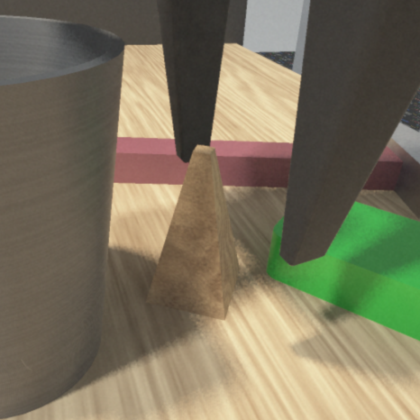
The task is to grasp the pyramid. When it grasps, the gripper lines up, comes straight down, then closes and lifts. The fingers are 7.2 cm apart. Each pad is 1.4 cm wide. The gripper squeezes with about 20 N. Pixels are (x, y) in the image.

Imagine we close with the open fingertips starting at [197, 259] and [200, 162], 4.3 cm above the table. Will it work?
Yes.
